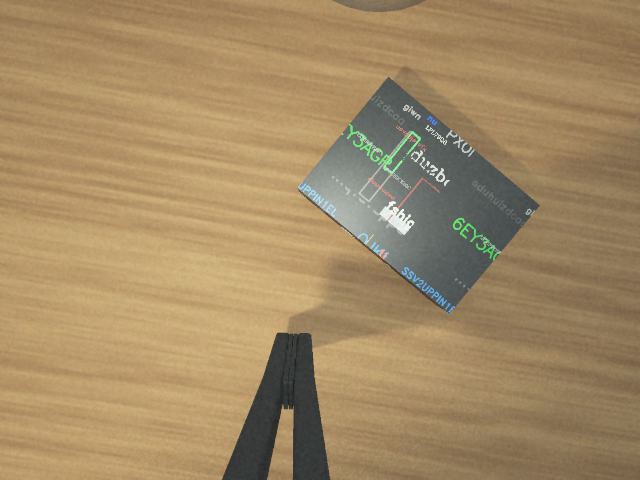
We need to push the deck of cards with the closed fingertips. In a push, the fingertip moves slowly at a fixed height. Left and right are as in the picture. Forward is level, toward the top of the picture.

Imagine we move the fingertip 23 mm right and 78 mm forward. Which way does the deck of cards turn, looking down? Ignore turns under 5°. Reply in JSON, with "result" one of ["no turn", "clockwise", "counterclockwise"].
{"result": "clockwise"}
